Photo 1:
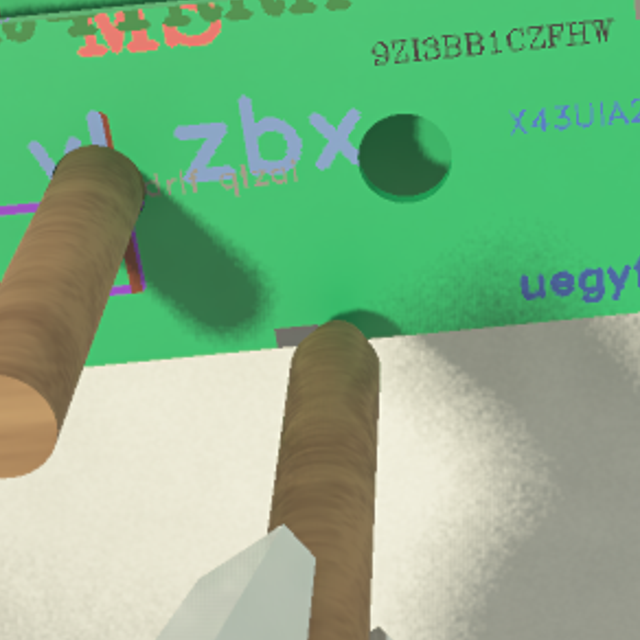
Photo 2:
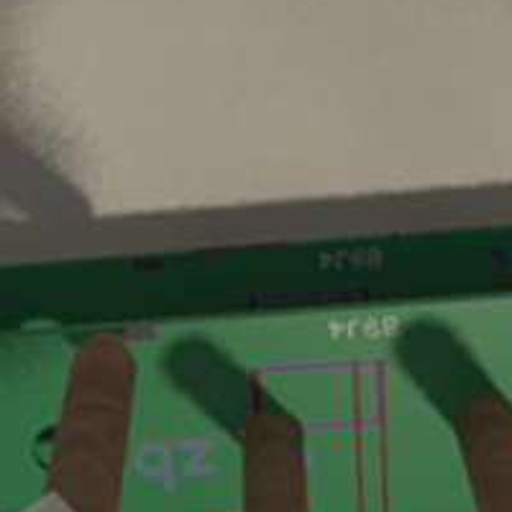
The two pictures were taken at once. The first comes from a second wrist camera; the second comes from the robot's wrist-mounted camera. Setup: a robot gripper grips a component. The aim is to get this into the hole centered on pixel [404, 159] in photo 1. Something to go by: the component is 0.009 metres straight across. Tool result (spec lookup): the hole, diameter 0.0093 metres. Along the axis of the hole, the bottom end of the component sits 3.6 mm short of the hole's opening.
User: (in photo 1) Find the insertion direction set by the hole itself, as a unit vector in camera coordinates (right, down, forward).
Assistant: [-0.03, -0.49, 0.87]

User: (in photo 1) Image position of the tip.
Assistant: [337, 345]

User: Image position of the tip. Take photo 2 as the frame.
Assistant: [106, 350]

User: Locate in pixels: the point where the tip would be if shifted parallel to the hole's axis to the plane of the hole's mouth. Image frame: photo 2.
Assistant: [108, 338]

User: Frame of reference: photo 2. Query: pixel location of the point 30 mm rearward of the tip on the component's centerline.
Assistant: [86, 468]

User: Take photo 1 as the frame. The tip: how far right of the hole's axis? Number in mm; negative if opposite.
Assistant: -5.6

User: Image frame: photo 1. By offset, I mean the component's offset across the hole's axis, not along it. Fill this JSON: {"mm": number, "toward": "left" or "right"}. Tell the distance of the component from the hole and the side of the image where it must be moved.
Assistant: {"mm": 5.6, "toward": "right"}

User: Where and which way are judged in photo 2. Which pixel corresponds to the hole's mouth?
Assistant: [64, 450]

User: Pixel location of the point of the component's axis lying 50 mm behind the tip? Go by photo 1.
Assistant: [312, 627]

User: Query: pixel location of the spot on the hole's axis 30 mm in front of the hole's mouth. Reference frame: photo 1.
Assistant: [402, 283]

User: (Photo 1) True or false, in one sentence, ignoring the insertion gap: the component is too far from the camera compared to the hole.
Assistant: True, it is too far from the camera.

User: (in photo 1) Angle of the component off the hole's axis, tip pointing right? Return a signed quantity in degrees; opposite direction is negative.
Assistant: 0

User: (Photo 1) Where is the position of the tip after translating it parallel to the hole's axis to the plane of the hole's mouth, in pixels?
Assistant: [339, 329]
